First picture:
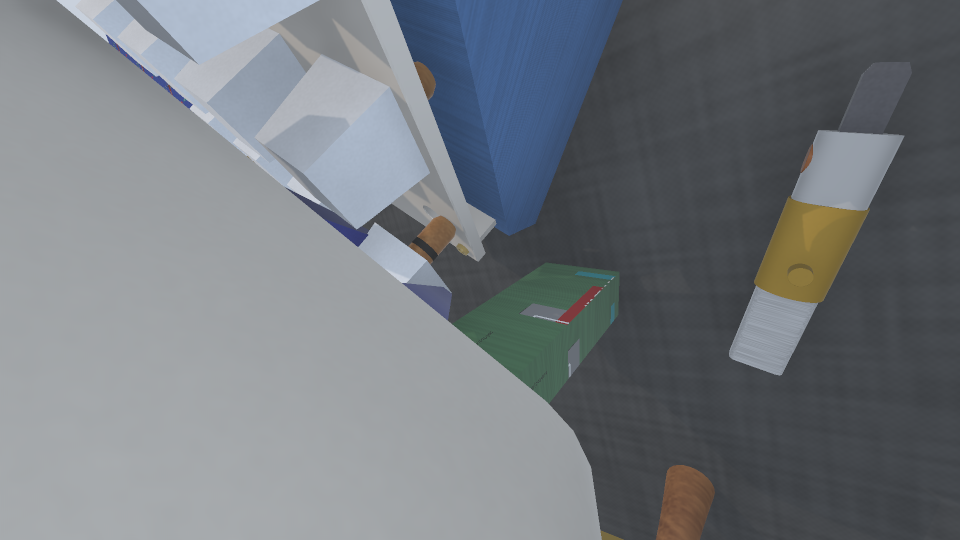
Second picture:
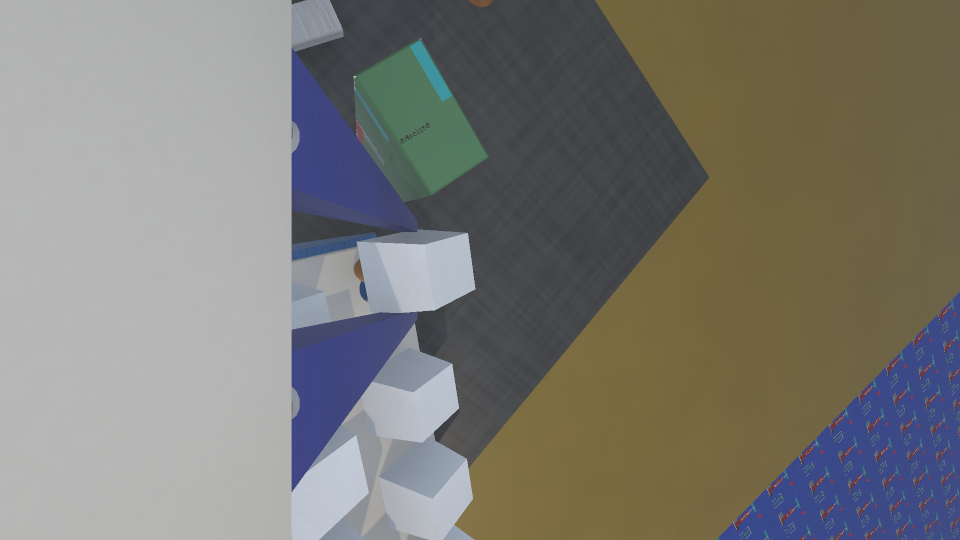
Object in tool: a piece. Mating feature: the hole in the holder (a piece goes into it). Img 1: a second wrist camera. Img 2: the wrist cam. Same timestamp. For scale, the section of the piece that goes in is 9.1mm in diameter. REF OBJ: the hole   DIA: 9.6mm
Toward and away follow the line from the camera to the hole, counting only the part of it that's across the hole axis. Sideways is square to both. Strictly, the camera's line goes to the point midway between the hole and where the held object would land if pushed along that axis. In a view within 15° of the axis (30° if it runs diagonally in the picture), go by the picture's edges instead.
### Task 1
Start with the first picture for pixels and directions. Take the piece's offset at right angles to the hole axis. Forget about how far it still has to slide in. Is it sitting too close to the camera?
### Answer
Yes
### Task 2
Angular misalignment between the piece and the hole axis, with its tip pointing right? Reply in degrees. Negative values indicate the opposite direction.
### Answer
0
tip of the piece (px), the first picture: (447, 223)
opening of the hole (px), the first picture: (434, 216)
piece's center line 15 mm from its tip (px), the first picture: (417, 257)
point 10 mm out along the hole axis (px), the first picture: (414, 237)
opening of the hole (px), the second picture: (371, 288)
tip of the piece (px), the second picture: (362, 269)
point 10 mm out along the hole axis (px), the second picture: (390, 289)
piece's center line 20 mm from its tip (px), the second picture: (403, 269)
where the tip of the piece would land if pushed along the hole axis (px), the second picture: (361, 269)
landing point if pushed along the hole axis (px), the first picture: (448, 222)
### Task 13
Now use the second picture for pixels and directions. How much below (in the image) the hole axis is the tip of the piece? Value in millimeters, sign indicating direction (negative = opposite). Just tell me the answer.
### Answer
-6.6
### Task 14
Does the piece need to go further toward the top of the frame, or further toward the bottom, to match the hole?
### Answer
Further toward the bottom
